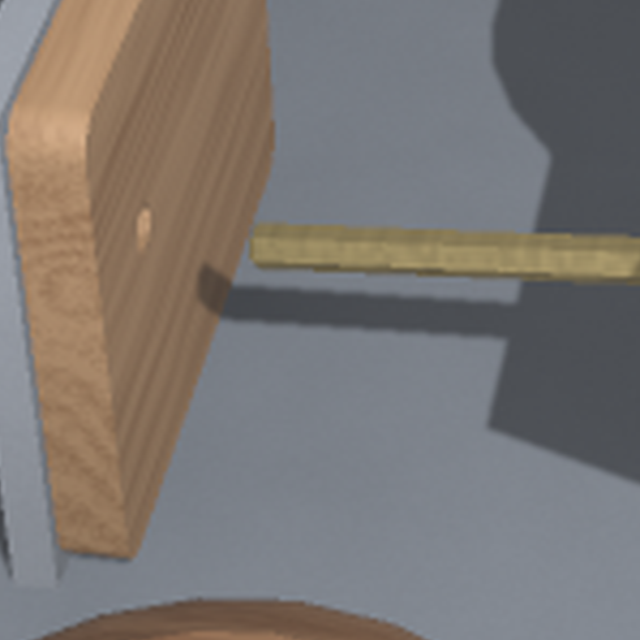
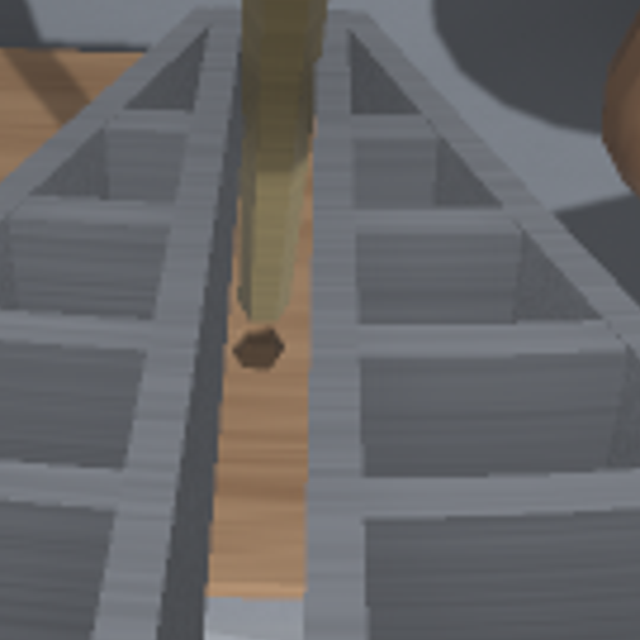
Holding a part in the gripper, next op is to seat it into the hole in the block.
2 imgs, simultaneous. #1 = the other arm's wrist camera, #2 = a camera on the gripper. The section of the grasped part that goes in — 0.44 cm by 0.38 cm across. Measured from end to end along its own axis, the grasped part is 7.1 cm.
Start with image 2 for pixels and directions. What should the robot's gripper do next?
Swing the part's back end 8° to the far side, pivoting on its tip. Move the part 1 mm left. Then slide it straight in.
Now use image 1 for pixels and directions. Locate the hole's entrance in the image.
(143, 227)
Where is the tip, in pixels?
(255, 245)
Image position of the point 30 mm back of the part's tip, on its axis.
(566, 258)
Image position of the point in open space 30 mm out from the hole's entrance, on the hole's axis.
(457, 262)
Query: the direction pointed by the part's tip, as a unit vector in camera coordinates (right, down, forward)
[-0.98, -0.03, 0.19]
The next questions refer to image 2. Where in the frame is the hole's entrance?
(257, 346)
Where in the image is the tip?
(263, 302)
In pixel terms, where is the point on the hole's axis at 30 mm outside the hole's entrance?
(246, 203)
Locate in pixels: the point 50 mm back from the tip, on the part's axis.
(280, 63)
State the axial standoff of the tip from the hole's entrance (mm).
11 mm
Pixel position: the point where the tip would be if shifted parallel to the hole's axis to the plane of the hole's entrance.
(266, 347)
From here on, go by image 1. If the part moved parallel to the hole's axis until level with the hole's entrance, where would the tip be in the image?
(141, 233)
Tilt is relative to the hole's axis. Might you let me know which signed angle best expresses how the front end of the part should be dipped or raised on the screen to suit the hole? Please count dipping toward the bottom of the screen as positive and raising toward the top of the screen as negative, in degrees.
-4°
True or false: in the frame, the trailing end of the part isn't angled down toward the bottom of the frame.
True
